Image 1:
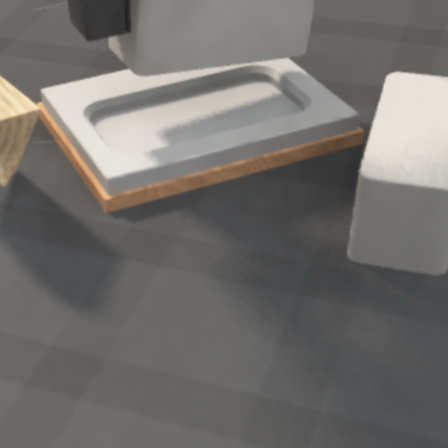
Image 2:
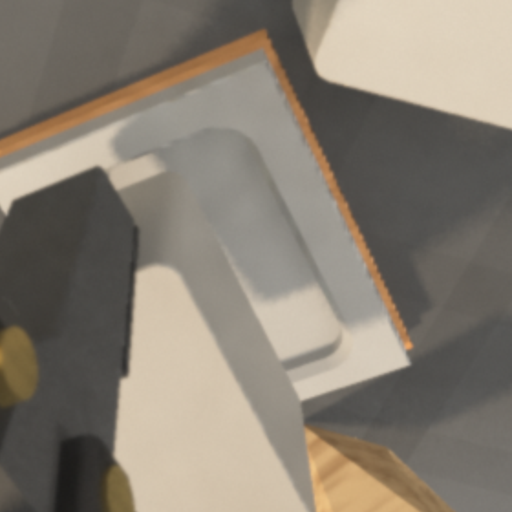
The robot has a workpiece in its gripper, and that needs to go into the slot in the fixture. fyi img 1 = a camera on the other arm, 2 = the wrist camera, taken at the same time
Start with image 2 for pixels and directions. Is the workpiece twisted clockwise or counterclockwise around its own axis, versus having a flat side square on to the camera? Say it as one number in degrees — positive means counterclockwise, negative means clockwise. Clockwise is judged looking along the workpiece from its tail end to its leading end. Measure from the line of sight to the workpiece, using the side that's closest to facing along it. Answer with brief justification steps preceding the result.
Across its leading end, its midline runs from [122, 337] to [245, 293]
Square to the camera, that would run from [115, 311] to [251, 320]
So it's rolled about 27° counterclockwise
Answer: 27

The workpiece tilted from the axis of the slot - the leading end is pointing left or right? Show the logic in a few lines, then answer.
Leading end at [183, 315]
20 mm back along its center line: [177, 426]
If it were straight, that would be at [183, 437]
The difference has a component of 5.1 px left
At about 7.79 px/mm, that's 5.1 / 7.79 = 0.7 mm
Its tail end leans asin(0.7 / 20) = 2° that way, so its leading end points right
Answer: right

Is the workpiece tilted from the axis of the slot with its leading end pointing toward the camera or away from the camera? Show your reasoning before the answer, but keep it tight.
If it were straight, the workpiece would be seen about 45° from end-on
It's seen about 40° from end-on
Its tail end leans 45 - 40 = 5° toward the camera, so its leading end points away from the camera
Answer: away

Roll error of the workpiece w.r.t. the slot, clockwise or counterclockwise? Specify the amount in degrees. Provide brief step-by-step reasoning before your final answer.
Across its leading end, its midline runs from [122, 337] to [245, 293]
Matched to the slot, that would run from [122, 337] to [245, 293]
So it's rolled about 0°
Answer: 0°

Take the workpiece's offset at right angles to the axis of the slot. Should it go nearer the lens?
No

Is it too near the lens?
Yes
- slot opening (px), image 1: [196, 106]
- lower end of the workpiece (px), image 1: [207, 49]
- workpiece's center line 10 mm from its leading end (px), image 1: [211, 10]
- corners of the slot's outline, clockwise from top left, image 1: [82, 107], [263, 64], [313, 105], [120, 154]
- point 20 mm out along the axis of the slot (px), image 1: [197, 30]
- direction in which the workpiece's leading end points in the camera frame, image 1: [-0.05, 0.76, 0.65]
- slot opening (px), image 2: [227, 274]
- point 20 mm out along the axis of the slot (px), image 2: [235, 375]
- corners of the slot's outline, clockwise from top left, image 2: [86, 184], [235, 124], [353, 356], [220, 400]
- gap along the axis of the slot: 11.7 mm
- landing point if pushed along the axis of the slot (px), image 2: [183, 261]
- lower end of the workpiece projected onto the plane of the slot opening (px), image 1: [207, 92]

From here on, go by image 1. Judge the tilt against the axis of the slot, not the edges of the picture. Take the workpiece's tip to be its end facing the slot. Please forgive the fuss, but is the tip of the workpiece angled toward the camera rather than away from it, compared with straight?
Yes
